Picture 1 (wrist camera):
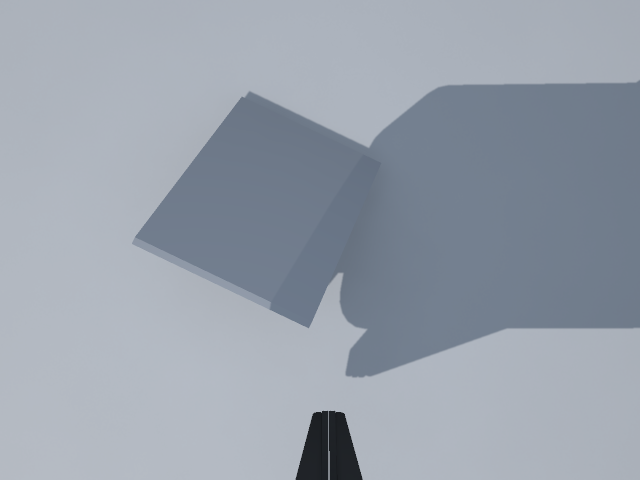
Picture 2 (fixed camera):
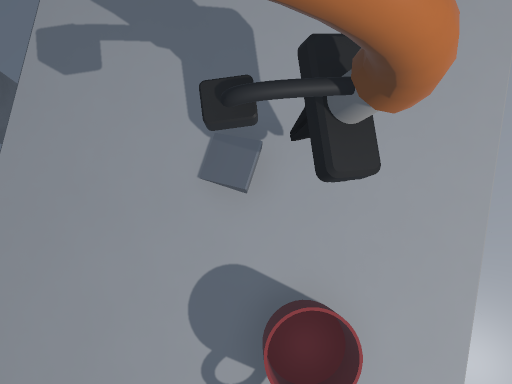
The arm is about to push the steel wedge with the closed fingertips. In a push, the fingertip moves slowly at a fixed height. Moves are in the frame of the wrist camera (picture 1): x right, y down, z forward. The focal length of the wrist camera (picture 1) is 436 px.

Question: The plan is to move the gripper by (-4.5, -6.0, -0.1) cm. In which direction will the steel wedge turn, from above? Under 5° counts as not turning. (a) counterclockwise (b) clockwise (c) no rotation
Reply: b
